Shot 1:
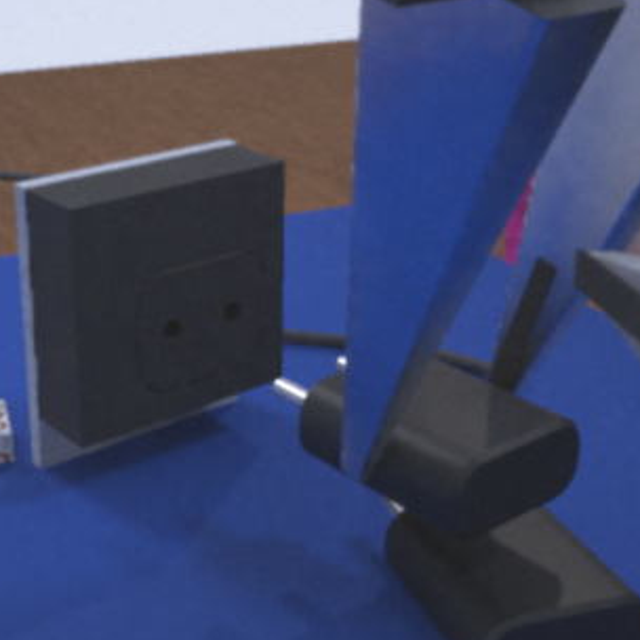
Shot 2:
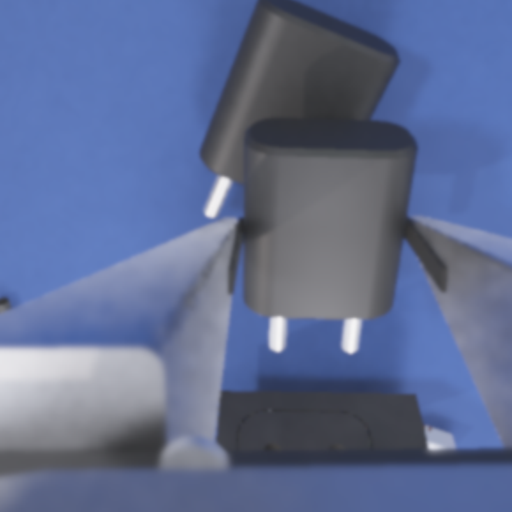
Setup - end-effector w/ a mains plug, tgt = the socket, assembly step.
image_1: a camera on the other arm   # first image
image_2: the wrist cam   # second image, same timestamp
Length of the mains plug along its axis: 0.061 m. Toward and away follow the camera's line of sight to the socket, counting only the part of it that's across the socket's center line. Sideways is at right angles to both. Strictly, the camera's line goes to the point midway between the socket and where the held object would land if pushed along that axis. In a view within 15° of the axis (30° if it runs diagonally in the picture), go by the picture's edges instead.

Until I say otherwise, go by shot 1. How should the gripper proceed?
It's lined up and straight, so guide it straight in.
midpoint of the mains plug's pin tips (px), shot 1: (310,375)
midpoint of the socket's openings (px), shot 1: (203,321)
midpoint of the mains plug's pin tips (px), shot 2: (313,346)
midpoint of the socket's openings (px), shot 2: (305,451)
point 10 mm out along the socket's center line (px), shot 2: (307,427)
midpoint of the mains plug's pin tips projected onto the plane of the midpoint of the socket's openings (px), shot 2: (305,451)
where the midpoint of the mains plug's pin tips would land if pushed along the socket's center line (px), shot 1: (203,321)
